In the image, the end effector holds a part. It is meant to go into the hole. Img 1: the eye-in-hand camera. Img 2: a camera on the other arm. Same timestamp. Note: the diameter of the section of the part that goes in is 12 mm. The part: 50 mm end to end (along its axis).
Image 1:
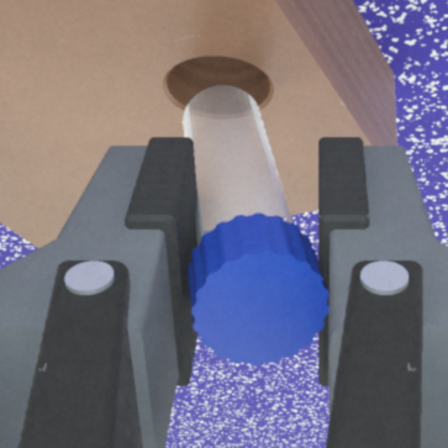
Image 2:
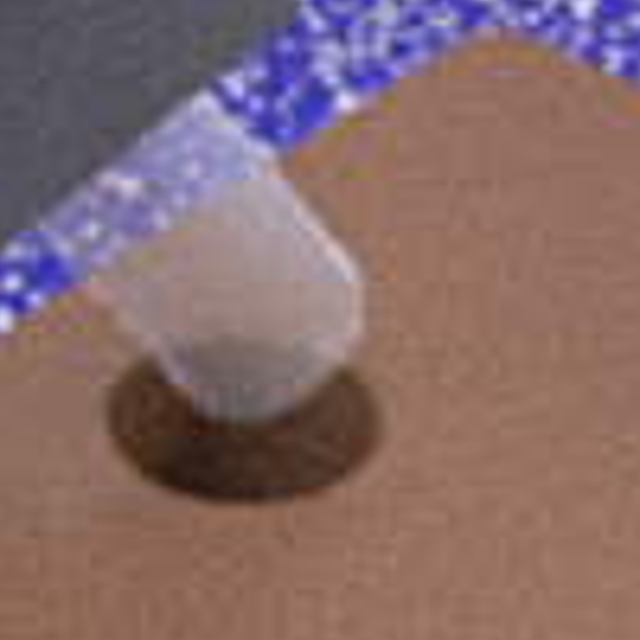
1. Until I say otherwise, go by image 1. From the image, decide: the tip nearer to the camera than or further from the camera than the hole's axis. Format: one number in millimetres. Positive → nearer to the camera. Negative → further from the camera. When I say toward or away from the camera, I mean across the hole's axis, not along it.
-3
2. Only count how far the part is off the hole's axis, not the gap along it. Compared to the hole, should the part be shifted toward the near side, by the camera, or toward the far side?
Toward the near side, 3 mm.
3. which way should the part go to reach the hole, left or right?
left
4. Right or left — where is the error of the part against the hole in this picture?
Right
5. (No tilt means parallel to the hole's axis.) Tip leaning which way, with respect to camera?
Away from the camera.
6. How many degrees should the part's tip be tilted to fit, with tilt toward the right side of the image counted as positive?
6.3°
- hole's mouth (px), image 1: [218, 89]
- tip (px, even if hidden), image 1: [221, 118]
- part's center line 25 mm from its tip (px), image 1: [237, 197]
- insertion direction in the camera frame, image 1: [0.00, -0.85, 0.52]
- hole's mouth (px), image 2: [246, 413]
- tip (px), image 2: [284, 345]
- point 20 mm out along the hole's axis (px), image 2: [246, 124]
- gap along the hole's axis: 4 mm
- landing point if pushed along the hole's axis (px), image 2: [283, 396]
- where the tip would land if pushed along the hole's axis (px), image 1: [222, 98]
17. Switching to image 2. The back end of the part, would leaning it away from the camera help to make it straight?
Yes
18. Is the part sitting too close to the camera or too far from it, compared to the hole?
Too far
